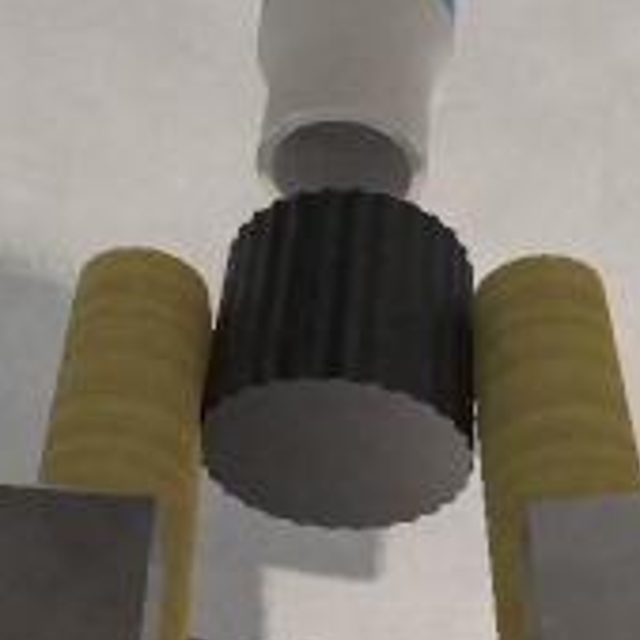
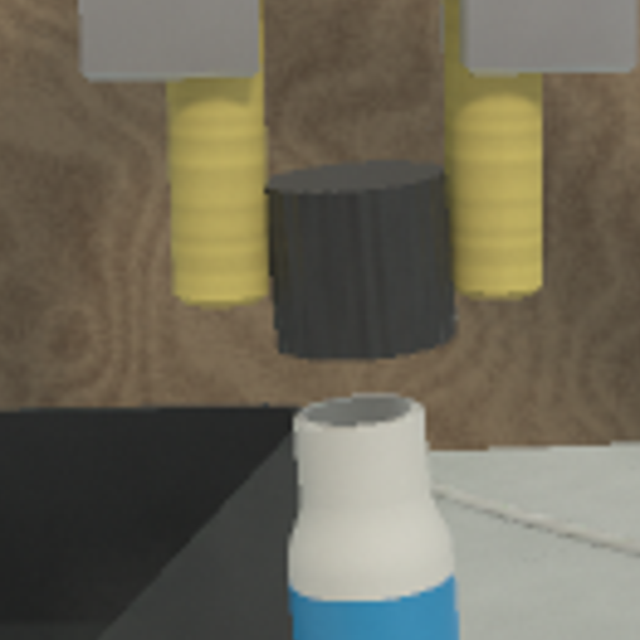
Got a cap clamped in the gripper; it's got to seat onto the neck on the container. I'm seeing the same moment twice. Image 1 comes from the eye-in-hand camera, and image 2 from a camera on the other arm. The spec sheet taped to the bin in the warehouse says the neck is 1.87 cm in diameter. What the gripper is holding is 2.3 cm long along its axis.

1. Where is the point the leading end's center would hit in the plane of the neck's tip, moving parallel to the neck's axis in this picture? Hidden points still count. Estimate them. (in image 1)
[357, 199]
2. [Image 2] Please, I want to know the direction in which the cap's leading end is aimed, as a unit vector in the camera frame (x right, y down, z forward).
[0.06, 0.97, 0.23]
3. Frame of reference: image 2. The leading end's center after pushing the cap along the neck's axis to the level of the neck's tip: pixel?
[373, 416]
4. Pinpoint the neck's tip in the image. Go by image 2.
[358, 411]
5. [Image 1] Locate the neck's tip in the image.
[341, 173]
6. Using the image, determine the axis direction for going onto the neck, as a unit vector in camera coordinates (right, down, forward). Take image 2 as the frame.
[0.06, 0.97, 0.23]
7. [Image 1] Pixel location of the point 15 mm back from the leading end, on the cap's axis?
[340, 388]
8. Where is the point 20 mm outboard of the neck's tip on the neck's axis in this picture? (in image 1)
[325, 312]
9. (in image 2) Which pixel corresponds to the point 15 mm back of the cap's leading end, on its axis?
[358, 236]
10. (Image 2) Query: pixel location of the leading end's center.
[367, 339]
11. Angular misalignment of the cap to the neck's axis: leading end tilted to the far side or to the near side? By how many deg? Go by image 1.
0.0°
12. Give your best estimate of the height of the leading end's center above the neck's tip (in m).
0.0113
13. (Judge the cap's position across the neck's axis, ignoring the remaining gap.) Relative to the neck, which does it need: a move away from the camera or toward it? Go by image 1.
toward
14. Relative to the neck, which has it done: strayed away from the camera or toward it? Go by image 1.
away
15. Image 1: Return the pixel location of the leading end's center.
[350, 274]
